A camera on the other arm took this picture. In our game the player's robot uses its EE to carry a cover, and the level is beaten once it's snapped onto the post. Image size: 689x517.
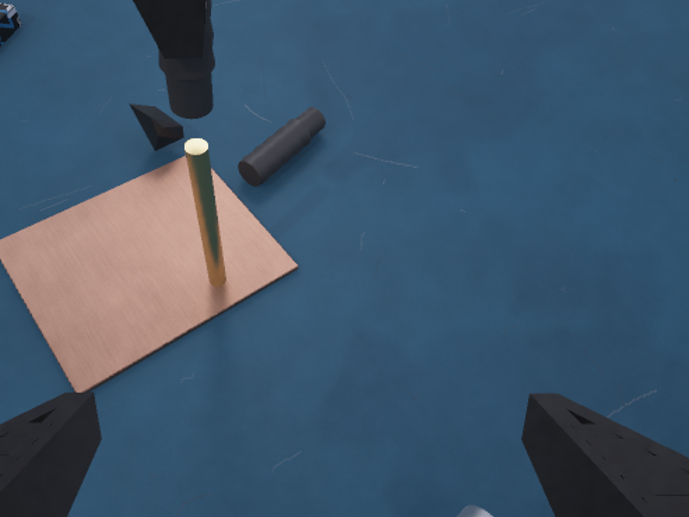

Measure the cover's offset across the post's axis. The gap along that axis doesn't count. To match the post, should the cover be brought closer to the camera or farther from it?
Closer
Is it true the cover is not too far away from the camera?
No
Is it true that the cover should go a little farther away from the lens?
No
